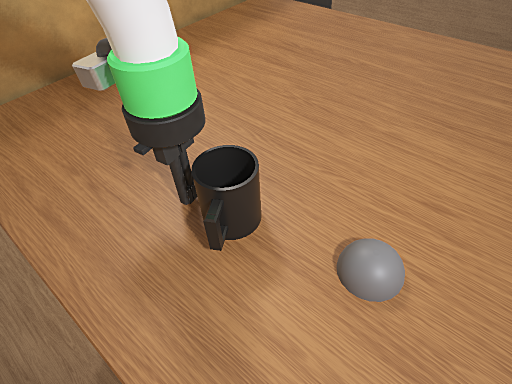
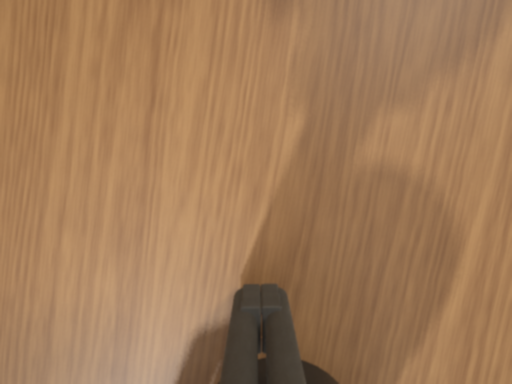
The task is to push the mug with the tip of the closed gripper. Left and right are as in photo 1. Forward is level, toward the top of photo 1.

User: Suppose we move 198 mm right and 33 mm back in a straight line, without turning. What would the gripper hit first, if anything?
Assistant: The mug
